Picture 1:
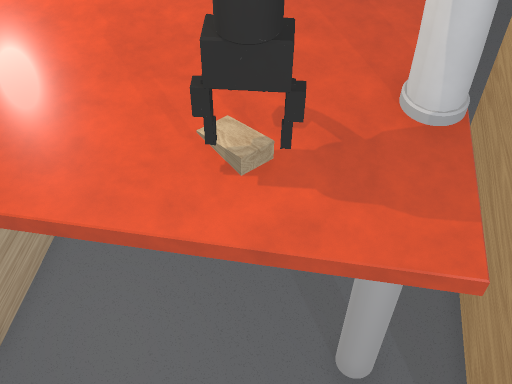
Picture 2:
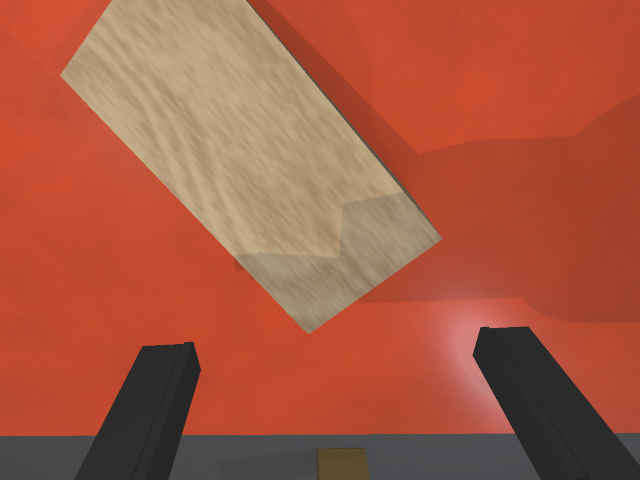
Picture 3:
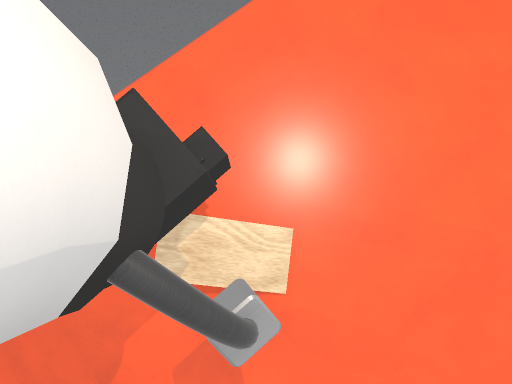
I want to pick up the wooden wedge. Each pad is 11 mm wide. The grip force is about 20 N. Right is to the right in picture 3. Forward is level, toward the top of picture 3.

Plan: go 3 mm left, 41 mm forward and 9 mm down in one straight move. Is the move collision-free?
Yes
